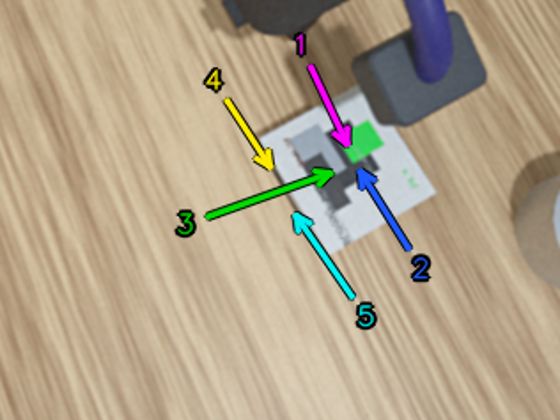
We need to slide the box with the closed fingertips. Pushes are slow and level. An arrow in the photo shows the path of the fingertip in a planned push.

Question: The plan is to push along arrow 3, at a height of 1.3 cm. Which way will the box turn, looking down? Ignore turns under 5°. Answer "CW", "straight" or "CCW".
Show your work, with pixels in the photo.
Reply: The push goes from (208, 216) to (330, 173).
In the photo, it goes mostly right.
The center of mass is at (343, 169).
The push's line passes through the center of mass.
Pushing right, through the center of mass, slides it with almost no turn.
Answer: straight
